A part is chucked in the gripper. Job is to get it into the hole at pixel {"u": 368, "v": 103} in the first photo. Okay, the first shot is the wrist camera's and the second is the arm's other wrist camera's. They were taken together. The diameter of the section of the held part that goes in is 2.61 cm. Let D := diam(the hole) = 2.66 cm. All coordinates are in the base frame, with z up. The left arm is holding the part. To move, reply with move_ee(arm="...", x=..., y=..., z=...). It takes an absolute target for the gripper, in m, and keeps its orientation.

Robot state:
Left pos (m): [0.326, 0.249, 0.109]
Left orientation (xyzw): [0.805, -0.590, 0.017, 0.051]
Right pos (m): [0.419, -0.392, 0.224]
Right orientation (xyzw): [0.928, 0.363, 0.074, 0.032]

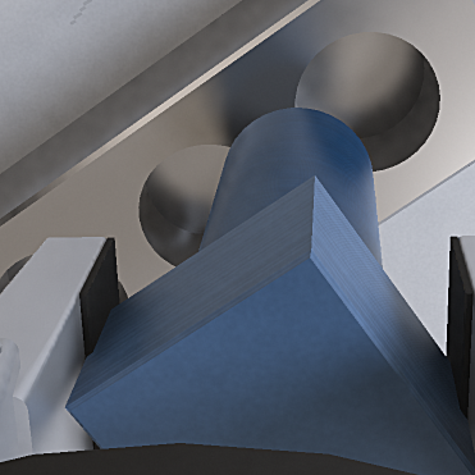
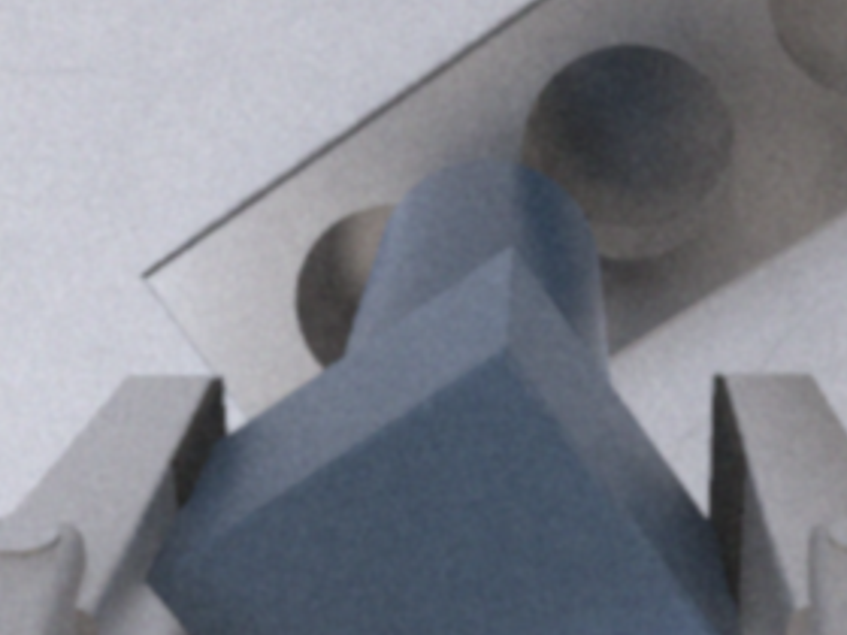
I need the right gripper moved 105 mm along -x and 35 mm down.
move_ee(arm="right", x=0.314, y=-0.392, z=0.189)

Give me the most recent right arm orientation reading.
[0.928, 0.363, 0.074, 0.032]
